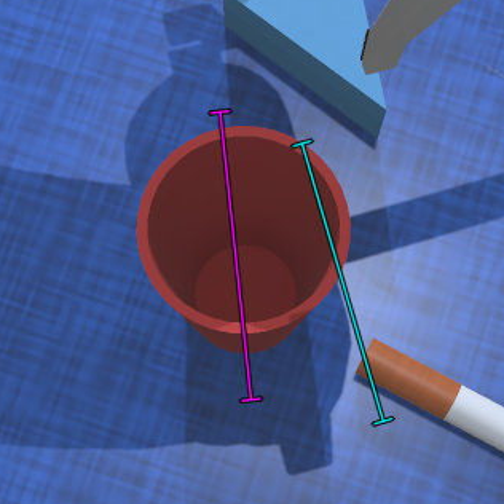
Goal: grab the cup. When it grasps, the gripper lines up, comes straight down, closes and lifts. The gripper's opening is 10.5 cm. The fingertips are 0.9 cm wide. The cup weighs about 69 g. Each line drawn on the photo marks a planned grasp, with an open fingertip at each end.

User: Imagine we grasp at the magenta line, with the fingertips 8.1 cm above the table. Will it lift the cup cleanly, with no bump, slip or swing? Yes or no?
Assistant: Yes
